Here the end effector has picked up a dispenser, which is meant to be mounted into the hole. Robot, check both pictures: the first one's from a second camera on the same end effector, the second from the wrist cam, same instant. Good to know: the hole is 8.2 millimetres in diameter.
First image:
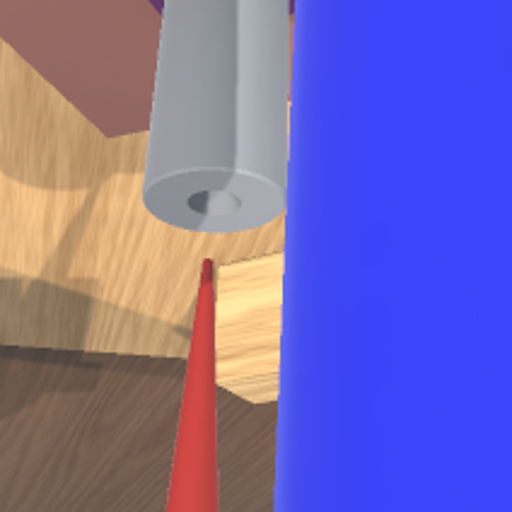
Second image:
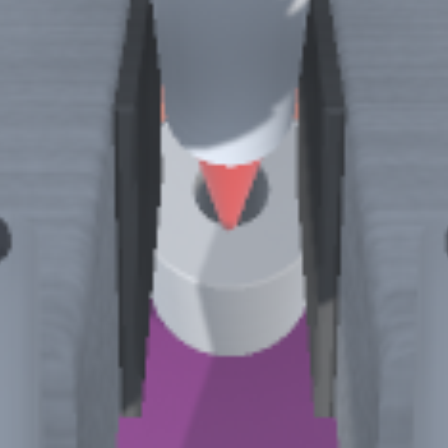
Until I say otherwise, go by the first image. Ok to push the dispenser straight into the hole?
No. Move the dispenser 7 mm away from the camera. Then push it straight in.
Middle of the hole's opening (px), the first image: (214, 203)
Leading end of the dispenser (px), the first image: (208, 261)
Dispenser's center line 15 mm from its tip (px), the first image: (200, 382)
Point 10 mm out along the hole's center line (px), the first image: (210, 272)
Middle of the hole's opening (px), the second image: (231, 189)
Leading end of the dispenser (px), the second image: (229, 223)
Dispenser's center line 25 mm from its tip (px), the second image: (229, 150)
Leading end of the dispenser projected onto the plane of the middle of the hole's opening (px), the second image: (228, 249)
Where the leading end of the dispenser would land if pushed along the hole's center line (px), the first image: (213, 182)
